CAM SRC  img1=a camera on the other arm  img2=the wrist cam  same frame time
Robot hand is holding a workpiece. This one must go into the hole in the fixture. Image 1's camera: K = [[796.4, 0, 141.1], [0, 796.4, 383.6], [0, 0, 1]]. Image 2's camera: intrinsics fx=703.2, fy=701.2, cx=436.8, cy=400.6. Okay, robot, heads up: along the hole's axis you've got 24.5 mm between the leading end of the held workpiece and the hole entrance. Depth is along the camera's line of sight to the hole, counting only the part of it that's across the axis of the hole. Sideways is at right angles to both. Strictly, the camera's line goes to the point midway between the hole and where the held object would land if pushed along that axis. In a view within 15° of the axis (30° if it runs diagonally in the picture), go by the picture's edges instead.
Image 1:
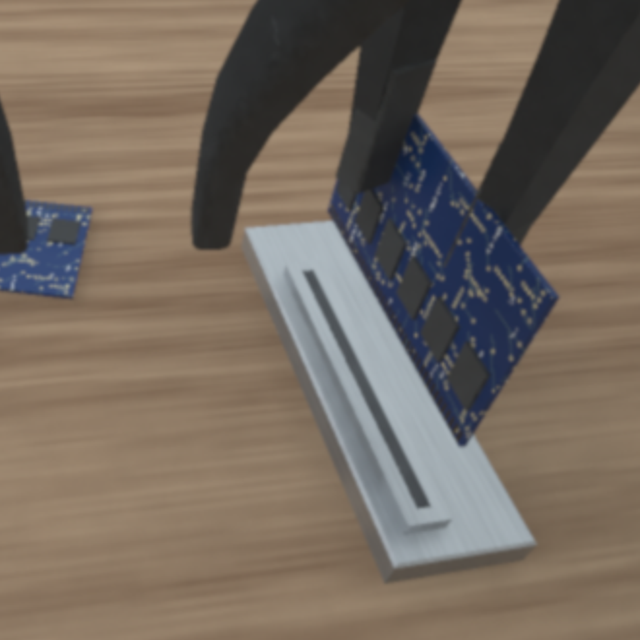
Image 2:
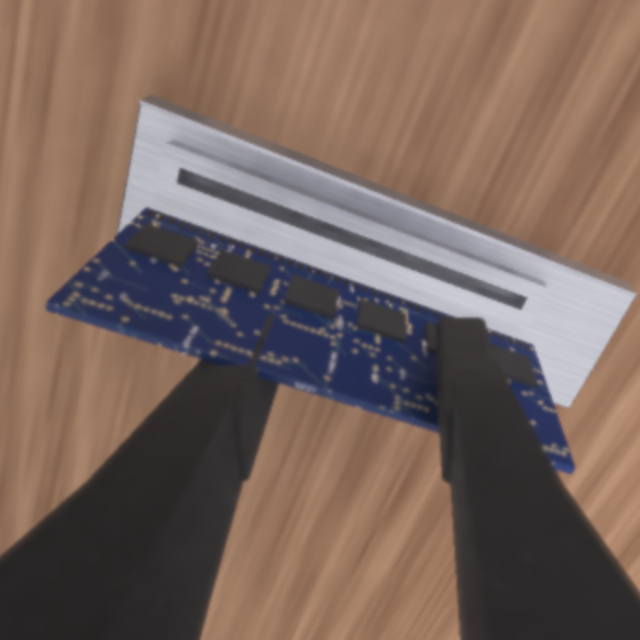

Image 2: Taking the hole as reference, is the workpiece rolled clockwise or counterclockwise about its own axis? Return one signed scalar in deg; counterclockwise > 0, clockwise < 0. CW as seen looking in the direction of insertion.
0
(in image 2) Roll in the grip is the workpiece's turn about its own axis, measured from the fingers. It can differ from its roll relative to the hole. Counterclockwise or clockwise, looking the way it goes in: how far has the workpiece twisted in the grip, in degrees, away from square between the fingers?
clockwise, 20 degrees
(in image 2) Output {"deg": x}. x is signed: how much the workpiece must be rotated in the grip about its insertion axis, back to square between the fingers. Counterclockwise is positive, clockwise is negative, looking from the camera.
{"deg": 20}
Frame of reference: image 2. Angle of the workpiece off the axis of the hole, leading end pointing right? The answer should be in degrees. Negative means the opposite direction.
0
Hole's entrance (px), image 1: [358, 374]
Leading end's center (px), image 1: [387, 314]
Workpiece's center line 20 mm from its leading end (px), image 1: [411, 254]
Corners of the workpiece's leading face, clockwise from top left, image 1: [329, 215], [334, 215], [461, 439], [454, 440]
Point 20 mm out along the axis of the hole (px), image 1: [379, 324]
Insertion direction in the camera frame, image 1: [-0.06, 0.64, 0.76]
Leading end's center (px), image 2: [351, 283]
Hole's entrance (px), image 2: [361, 243]
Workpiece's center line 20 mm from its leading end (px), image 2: [345, 324]
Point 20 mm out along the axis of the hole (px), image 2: [356, 274]
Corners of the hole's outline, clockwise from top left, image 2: [179, 167], [527, 297], [521, 310], [176, 183]
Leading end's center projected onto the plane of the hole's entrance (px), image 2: [358, 244]
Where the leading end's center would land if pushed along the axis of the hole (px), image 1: [361, 375]
